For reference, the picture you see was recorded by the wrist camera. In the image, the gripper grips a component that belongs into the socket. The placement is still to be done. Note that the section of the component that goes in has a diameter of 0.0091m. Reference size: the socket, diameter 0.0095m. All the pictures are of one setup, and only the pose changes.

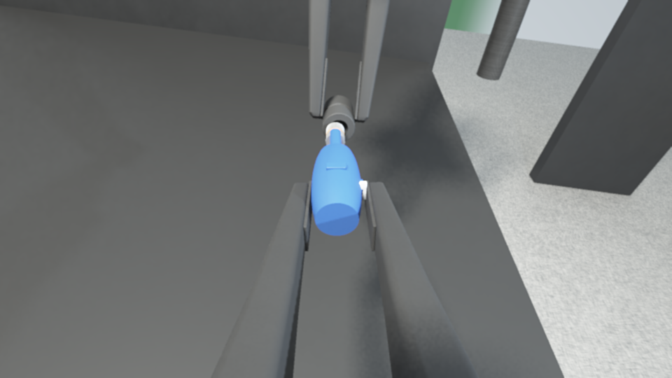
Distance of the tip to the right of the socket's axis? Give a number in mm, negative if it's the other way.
-1.8

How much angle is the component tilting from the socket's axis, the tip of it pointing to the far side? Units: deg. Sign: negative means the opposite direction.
0

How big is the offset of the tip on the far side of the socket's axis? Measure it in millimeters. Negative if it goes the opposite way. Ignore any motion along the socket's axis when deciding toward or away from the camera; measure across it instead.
0.6
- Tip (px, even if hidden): (335, 130)
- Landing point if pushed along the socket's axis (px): (335, 129)

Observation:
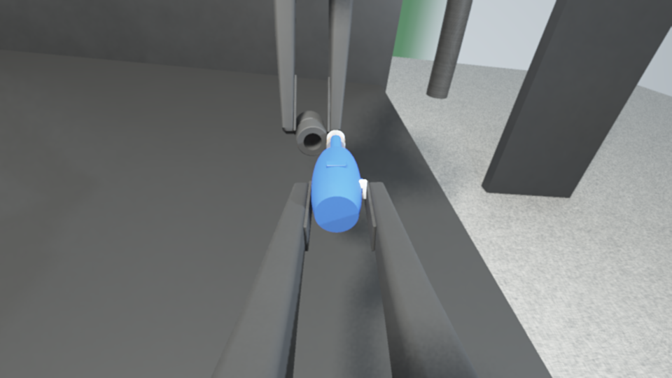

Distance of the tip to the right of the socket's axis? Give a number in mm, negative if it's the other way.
11.9

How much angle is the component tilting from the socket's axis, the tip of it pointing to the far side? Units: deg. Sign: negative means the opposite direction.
3
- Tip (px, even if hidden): (335, 138)
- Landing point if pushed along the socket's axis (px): (335, 137)

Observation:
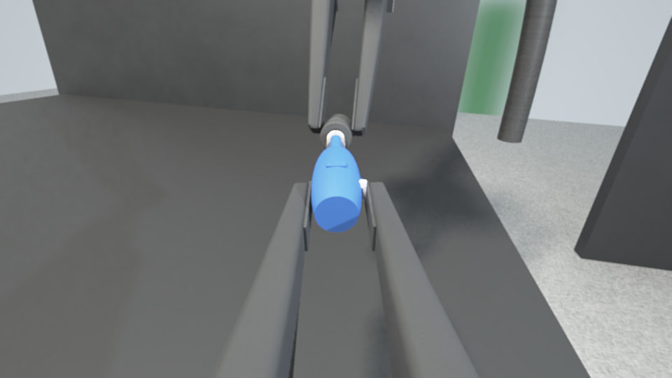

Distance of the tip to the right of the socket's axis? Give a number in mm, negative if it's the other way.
0.1

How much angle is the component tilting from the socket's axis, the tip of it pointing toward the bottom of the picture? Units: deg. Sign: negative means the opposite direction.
-8

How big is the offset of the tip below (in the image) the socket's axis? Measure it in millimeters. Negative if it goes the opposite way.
-0.1
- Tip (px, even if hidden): (335, 138)
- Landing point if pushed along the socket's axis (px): (335, 137)
